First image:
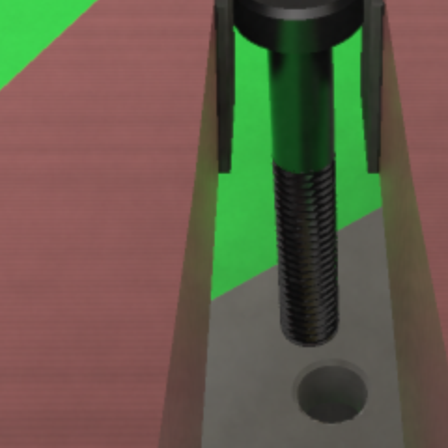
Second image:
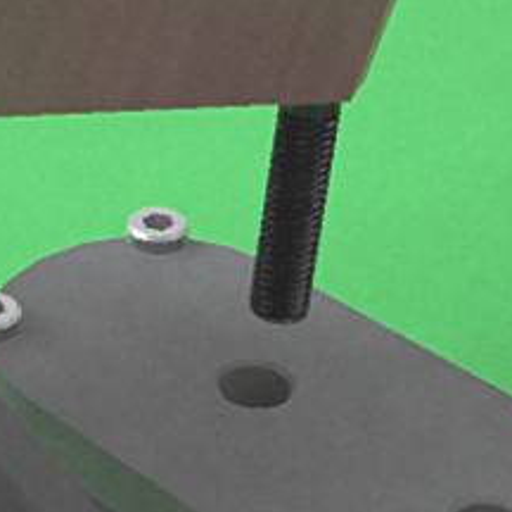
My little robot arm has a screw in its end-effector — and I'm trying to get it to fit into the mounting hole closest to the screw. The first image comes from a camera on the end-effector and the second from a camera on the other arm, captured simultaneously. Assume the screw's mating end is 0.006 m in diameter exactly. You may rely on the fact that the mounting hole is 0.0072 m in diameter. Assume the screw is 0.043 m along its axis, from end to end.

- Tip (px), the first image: (309, 326)
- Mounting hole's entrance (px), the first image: (332, 390)
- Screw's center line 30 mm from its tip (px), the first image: (301, 90)
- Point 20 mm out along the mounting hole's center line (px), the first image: (329, 256)
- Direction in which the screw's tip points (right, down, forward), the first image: [0.03, 0.81, 0.58]
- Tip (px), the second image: (278, 308)
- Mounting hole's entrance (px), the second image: (254, 383)
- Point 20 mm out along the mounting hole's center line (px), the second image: (268, 210)
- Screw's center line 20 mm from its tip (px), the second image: (306, 129)
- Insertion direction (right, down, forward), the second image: [0.02, 0.85, 0.53]
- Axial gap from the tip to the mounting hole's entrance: 7.3 mm
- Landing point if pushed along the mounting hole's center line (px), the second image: (272, 369)
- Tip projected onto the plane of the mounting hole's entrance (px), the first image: (311, 373)

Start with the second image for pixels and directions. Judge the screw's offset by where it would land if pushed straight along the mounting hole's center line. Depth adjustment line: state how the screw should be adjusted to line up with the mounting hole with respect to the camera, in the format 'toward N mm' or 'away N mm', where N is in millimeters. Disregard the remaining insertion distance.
toward 2.6 mm

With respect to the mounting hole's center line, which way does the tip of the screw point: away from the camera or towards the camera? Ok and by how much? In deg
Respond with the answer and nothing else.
Towards, 1.3 degrees

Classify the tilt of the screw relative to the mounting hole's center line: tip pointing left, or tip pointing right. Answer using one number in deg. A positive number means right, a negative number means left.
-3.3
